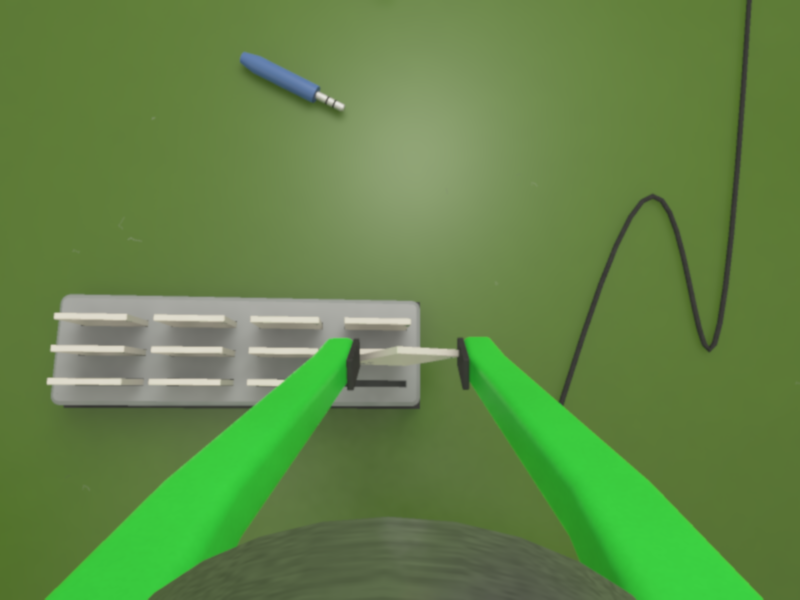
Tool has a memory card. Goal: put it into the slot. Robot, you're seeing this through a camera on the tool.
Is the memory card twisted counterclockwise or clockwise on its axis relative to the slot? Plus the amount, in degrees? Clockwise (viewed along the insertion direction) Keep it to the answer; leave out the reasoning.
1 degree counterclockwise
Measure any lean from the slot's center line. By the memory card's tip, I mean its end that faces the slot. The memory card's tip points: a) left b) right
a
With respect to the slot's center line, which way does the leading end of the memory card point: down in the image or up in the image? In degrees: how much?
4 degrees down
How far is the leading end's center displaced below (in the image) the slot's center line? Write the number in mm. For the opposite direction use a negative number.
-7.5
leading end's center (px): (376, 361)
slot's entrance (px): (375, 383)
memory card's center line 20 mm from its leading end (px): (408, 355)
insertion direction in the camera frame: [-0.08, 0.16, 0.98]
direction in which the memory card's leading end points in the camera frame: [-0.55, 0.19, 0.81]
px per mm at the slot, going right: 2.6
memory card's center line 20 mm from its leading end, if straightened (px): (379, 359)
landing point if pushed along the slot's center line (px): (374, 364)
